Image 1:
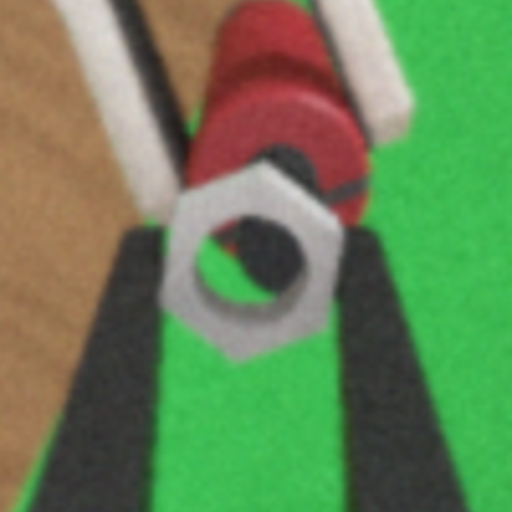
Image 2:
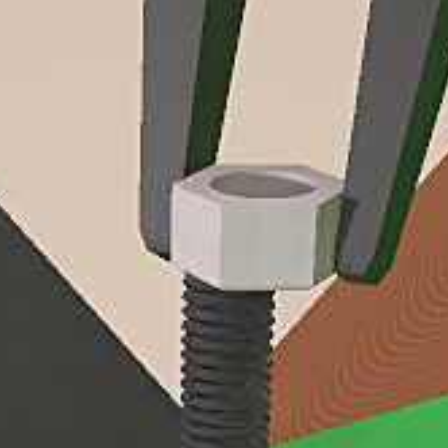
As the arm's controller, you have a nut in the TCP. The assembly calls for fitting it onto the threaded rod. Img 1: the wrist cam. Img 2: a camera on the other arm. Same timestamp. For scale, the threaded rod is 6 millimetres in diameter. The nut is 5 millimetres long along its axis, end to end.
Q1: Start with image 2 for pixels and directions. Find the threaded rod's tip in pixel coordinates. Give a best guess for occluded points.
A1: [229, 265]
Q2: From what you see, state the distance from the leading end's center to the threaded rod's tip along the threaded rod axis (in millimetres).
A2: 0
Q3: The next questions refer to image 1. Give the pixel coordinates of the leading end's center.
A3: [250, 250]
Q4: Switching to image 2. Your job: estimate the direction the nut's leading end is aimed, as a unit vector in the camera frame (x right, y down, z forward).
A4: [0.00, 0.87, 0.49]
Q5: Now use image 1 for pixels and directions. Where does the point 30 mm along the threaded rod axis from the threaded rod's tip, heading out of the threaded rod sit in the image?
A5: [299, 421]
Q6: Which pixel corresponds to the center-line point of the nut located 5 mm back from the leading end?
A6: [250, 271]
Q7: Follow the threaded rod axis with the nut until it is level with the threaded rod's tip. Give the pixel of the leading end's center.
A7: [250, 249]
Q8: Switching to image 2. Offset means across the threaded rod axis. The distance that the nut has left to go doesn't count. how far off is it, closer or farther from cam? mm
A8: closer, 1 mm
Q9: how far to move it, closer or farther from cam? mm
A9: farther, 1 mm
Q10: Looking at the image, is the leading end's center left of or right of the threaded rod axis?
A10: right
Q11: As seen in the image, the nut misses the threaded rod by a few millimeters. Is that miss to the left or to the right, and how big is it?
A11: To the right, 2 mm
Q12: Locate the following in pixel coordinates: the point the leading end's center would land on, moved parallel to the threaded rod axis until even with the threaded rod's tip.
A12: [260, 269]
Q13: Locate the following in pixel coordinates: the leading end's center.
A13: [260, 267]
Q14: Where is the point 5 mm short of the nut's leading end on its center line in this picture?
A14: [263, 186]
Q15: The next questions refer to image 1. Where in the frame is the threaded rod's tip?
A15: [284, 251]
